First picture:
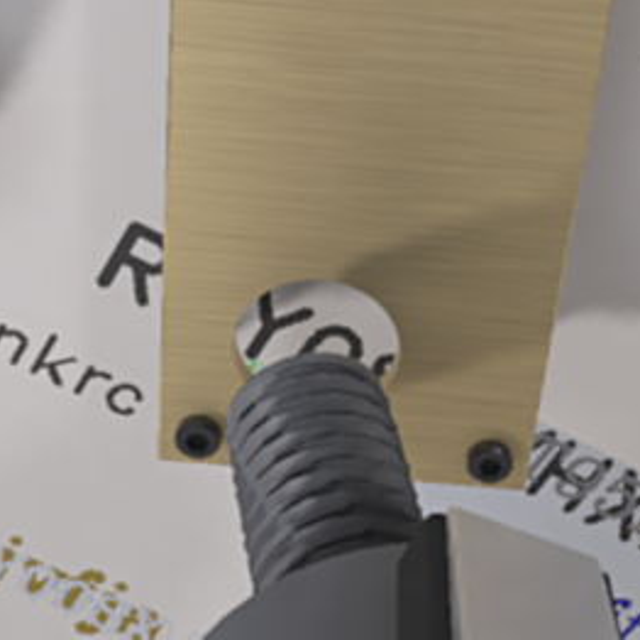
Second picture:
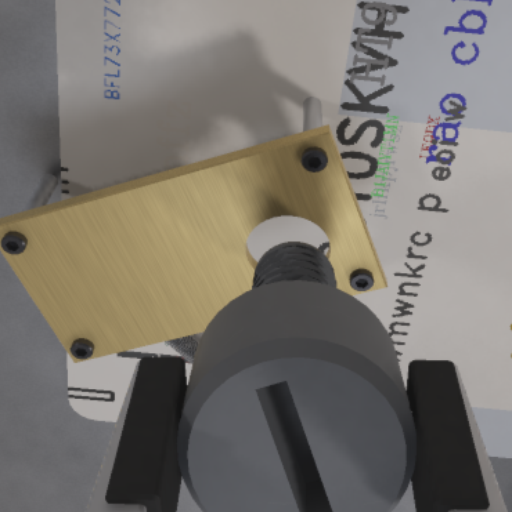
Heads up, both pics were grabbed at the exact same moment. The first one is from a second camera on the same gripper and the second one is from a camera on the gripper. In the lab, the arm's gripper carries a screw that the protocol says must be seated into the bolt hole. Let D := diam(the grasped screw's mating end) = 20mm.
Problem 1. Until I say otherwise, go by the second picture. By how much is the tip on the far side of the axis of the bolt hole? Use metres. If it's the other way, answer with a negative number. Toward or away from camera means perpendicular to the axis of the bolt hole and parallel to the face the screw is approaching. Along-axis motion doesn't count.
0.0000

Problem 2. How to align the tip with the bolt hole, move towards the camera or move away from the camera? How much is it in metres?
0.0000 m
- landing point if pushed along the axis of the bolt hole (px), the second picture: (294, 250)
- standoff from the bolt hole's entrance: 0.0094 m
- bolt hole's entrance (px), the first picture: (315, 350)
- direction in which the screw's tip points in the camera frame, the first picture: [-0.22, -0.49, 0.84]
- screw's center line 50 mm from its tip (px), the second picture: (296, 439)
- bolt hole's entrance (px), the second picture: (287, 250)
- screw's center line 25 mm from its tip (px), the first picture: (347, 588)
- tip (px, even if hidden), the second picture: (294, 278)
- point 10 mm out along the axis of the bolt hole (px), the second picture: (287, 280)
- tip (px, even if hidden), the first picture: (305, 408)
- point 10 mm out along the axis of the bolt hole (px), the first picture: (310, 402)
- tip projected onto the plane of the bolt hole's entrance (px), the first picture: (310, 359)

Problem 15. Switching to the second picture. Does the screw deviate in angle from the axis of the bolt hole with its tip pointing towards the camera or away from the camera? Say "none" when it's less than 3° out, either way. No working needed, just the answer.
away

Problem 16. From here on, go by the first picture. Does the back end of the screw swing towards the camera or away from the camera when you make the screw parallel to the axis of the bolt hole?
towards

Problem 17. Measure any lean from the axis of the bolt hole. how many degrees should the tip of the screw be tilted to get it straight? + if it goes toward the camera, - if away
-5.7°
